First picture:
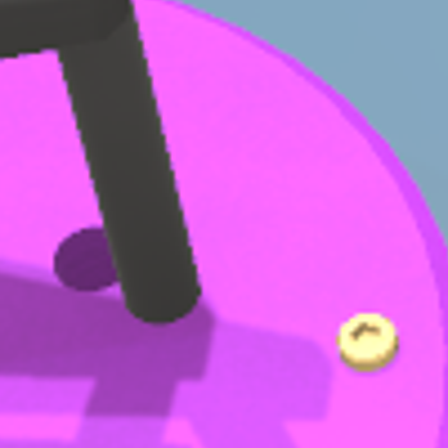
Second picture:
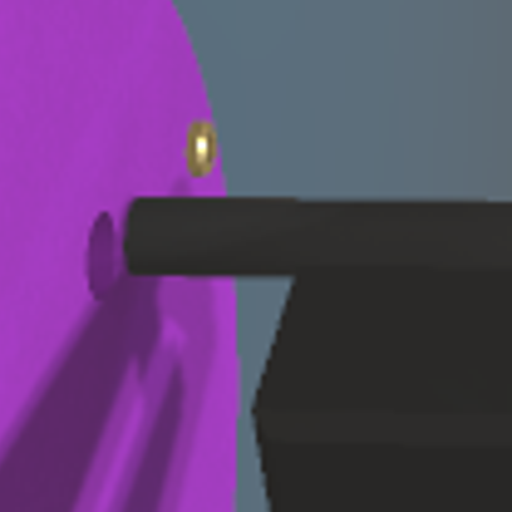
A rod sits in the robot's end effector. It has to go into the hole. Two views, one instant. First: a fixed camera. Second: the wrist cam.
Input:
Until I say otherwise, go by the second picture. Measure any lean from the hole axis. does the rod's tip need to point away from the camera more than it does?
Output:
yes
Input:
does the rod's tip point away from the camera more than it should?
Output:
no
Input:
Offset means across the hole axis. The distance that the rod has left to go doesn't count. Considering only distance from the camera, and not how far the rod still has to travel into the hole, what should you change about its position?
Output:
Move it closer to the camera
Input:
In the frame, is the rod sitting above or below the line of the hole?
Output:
Above
